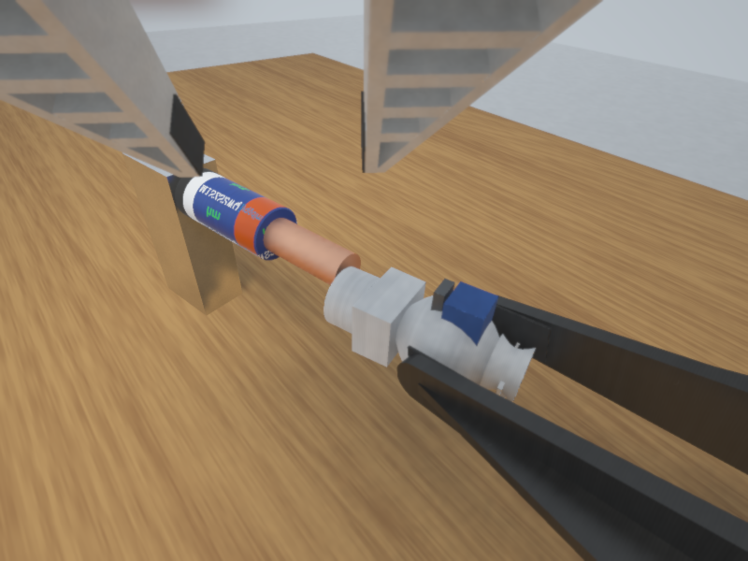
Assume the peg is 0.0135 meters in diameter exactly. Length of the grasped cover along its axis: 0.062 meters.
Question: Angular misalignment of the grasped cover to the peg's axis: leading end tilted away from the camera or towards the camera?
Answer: towards
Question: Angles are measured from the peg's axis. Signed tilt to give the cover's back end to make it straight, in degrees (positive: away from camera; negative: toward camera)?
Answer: -4°
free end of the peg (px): (348, 272)
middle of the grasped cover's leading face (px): (341, 294)
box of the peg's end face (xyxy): [334, 253, 360, 290]
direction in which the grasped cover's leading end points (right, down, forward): [-0.85, -0.36, 0.38]
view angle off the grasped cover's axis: 64°
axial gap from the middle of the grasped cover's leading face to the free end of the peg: 1.2 mm
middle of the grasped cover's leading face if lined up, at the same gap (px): (350, 273)
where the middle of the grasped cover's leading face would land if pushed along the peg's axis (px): (338, 293)
